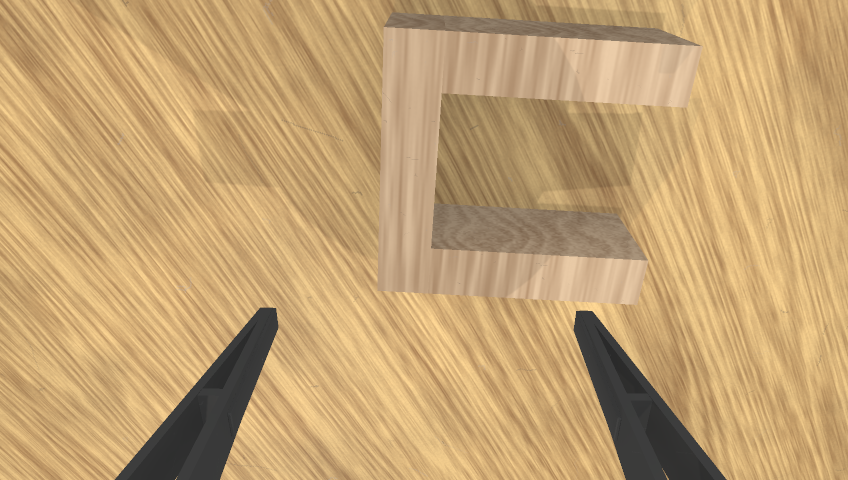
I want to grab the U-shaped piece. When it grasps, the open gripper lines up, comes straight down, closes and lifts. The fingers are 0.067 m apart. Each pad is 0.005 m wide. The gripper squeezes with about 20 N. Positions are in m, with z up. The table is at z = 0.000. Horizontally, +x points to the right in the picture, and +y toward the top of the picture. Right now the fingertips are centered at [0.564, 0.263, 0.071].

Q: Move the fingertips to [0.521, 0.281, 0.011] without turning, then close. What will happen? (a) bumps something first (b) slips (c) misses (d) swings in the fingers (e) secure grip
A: a

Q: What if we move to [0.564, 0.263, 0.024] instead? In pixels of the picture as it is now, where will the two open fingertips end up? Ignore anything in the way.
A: [314, 227] and [540, 229]

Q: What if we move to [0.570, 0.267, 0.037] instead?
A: [327, 231] and [572, 233]
